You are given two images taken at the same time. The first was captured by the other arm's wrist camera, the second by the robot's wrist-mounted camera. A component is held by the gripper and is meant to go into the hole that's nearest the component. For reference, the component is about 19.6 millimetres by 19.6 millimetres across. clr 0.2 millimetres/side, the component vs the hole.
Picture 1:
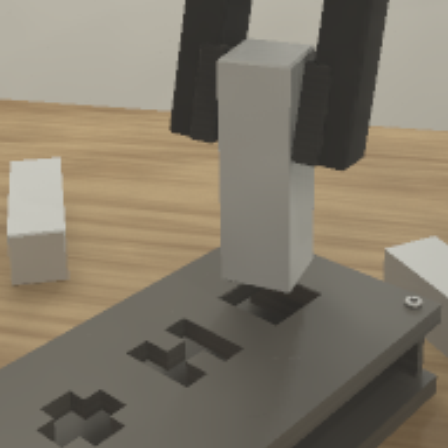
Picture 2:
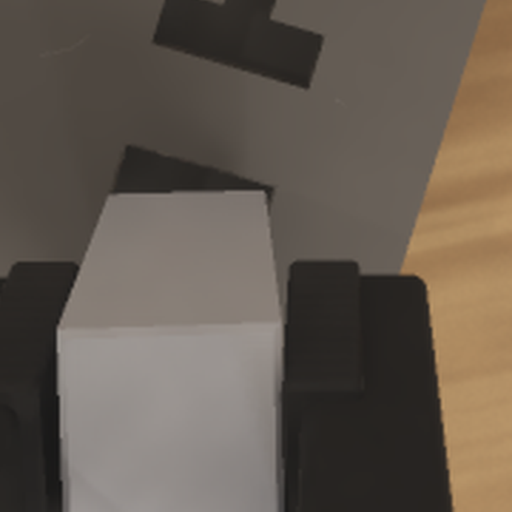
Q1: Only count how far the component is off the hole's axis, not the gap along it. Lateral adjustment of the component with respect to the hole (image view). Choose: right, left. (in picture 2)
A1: Left
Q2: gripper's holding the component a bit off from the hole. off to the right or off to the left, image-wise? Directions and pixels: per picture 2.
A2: to the right
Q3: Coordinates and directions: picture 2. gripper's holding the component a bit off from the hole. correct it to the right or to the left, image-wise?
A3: to the left
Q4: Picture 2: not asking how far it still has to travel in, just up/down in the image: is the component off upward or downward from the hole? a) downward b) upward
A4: a
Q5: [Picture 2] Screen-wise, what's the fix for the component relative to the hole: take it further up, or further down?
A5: Take it further up on the screen.
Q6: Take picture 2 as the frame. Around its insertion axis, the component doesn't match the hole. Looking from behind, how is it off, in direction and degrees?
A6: Counter-clockwise by 18°
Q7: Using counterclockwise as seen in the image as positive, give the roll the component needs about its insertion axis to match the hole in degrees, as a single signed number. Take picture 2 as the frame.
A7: -18
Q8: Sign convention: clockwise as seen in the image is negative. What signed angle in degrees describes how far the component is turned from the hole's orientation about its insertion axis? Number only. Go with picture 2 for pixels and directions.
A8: 18
